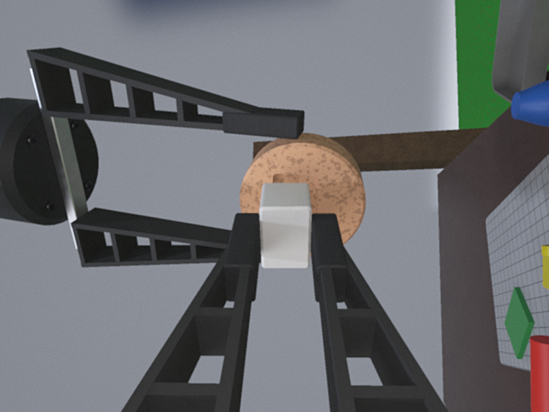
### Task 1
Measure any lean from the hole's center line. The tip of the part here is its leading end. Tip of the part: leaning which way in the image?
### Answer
Left
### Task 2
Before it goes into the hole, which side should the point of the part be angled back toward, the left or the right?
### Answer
It should be angled back toward the right.
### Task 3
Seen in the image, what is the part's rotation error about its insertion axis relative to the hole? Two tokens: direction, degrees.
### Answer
anticlockwise 2
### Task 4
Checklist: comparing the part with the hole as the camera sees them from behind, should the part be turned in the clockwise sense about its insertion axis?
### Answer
Yes
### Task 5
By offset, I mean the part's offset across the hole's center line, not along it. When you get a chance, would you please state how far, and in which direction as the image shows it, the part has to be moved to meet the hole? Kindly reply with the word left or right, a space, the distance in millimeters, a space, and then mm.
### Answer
right 2.9 mm
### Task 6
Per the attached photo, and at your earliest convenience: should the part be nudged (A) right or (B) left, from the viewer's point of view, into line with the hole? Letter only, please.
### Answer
A
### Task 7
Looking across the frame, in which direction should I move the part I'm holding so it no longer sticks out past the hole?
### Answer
To the right.
